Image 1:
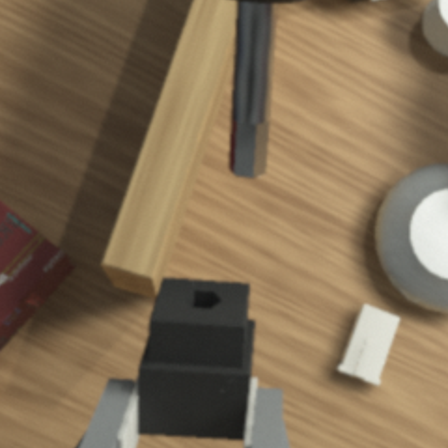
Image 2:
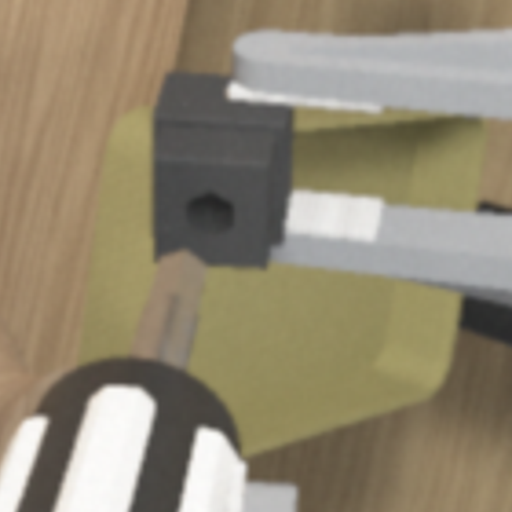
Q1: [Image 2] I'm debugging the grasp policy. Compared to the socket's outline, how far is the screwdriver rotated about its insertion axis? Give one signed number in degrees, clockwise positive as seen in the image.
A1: 7.8°
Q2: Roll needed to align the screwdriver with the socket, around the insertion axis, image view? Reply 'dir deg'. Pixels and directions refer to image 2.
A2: ccw 7.8
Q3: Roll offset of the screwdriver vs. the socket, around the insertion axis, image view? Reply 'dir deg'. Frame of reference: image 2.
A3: cw 7.8
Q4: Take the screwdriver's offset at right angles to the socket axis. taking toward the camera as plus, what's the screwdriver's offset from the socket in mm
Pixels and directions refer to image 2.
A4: +6.5 mm
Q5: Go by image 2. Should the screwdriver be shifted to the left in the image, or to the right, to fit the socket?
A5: It should be shifted to the right.
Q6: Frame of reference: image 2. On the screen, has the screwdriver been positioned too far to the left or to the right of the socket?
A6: It has been positioned too far to the left.
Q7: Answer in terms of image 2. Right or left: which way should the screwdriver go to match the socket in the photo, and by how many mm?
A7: Right, 1.7 mm
